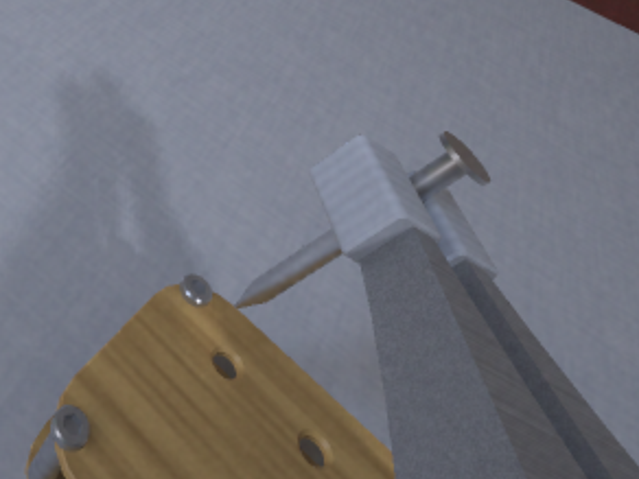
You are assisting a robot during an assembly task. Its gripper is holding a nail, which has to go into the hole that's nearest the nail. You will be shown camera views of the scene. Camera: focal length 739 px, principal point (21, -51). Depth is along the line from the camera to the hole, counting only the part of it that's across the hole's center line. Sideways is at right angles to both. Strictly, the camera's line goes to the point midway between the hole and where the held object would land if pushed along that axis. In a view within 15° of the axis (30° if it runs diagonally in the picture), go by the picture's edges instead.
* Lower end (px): (235, 307)
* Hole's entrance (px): (227, 363)
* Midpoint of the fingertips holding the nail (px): (379, 180)
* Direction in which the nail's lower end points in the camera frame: [-0.60, 0.68, 0.42]
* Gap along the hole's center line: 12 mm
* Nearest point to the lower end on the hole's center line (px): (253, 330)
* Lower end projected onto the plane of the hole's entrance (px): (210, 340)
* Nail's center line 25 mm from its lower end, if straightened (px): (294, 228)
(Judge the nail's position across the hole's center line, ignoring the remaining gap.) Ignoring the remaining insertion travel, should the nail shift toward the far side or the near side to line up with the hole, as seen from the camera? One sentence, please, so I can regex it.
It should shift toward the near side.
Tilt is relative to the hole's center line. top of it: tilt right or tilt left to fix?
left
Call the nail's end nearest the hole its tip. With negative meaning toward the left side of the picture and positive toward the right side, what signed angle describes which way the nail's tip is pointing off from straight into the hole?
-14.9°
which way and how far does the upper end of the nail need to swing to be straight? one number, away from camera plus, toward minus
-15.3°
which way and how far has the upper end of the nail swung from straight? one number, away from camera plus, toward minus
+15.3°
